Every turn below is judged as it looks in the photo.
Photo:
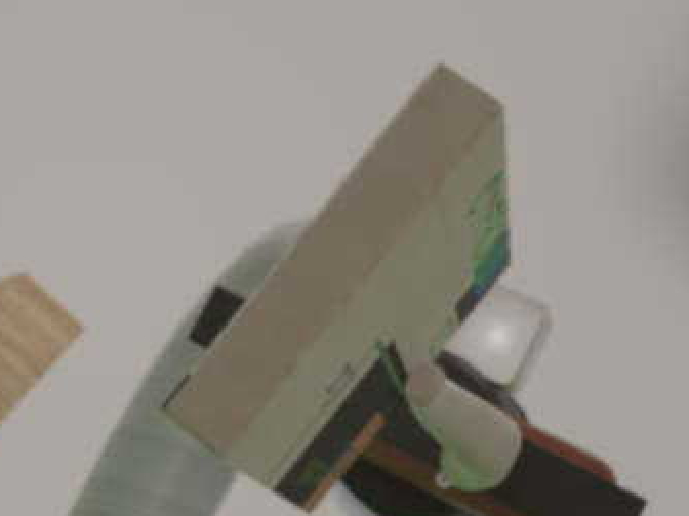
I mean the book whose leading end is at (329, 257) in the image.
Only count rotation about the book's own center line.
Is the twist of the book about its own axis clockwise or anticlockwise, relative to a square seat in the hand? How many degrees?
Clockwise, 11 degrees

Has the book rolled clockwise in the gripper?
Yes
